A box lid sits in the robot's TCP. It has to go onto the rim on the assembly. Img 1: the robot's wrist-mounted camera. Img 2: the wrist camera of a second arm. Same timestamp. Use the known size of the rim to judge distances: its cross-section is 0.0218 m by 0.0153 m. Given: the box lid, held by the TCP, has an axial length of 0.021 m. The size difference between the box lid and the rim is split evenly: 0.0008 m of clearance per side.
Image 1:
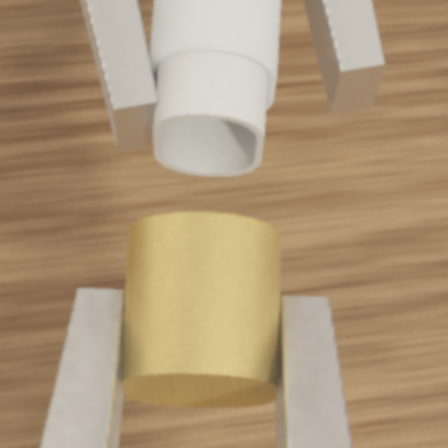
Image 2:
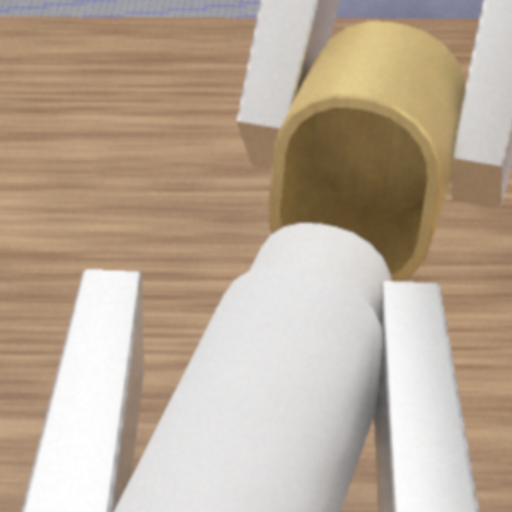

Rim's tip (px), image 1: (208, 146)
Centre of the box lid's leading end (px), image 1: (205, 239)
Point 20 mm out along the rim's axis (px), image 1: (198, 282)
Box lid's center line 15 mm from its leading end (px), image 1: (201, 350)
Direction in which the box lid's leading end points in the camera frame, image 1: [0.02, -0.96, 0.27]
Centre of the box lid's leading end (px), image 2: (352, 197)
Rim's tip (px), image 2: (322, 304)
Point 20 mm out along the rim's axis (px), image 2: (363, 207)
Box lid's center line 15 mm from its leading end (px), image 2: (377, 137)
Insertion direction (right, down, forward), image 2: [-0.24, 0.58, -0.77]
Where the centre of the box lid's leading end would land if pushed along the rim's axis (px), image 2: (319, 272)
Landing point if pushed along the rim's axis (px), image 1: (212, 134)
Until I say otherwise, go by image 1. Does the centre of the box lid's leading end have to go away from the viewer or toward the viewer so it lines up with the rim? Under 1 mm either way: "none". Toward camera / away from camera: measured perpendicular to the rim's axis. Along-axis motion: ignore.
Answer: Away
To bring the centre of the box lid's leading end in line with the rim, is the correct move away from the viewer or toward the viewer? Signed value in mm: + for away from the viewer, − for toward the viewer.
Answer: 4
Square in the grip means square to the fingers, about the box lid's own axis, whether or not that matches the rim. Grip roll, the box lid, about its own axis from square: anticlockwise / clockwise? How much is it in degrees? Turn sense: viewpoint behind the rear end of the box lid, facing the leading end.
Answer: 2 deg anticlockwise
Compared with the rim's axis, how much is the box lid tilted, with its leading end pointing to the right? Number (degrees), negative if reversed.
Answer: -2
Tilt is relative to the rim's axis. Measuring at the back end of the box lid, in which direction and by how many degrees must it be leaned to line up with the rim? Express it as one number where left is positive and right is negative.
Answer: +2°
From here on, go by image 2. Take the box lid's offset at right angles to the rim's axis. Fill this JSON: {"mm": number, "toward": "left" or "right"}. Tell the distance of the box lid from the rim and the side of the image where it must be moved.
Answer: {"mm": 2, "toward": "right"}
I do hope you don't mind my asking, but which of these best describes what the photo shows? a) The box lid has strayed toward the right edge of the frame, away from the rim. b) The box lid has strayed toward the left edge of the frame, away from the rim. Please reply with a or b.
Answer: b
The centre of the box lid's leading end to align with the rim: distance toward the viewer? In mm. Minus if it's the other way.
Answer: -4
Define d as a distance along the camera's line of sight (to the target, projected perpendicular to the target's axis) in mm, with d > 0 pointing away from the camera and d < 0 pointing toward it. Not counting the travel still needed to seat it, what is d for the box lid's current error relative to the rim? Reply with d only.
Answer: -4
